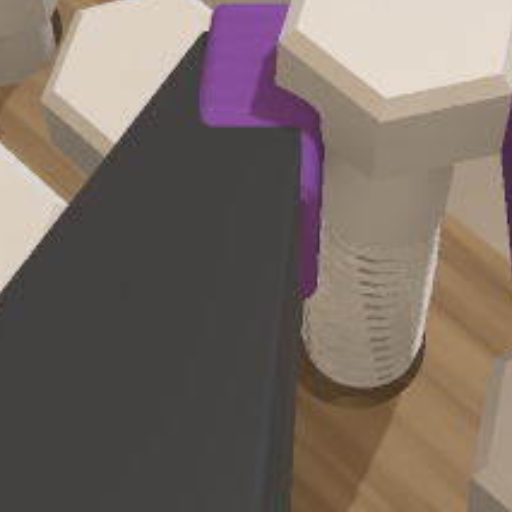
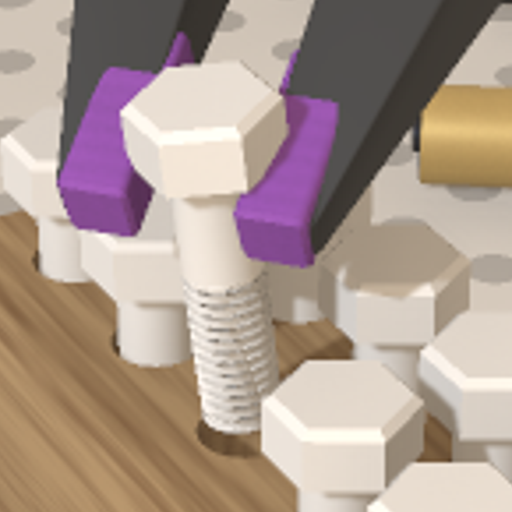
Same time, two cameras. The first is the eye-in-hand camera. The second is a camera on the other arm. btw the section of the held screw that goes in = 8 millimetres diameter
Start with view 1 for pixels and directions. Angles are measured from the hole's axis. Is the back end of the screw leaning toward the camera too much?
No

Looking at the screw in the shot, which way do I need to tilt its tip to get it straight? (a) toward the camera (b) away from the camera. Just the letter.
b

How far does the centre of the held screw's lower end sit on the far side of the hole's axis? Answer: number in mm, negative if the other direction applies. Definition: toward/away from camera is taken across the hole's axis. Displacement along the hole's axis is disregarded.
-1

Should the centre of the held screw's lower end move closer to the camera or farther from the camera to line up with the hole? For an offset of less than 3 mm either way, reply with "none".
none

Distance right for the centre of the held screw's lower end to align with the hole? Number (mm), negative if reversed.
0
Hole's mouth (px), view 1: (355, 341)
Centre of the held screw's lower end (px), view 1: (361, 335)
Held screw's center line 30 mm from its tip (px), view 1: (403, 51)
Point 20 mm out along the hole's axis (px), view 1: (353, 189)
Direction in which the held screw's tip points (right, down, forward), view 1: [-0.08, 0.71, 0.70]
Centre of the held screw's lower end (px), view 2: (242, 410)
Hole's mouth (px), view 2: (245, 430)
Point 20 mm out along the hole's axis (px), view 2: (243, 246)
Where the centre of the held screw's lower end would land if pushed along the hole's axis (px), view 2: (242, 426)
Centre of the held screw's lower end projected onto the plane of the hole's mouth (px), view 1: (361, 348)

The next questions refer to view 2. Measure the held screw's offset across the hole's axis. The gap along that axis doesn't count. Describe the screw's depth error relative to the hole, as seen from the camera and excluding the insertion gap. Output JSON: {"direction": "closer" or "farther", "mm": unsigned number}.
{"direction": "farther", "mm": 1}
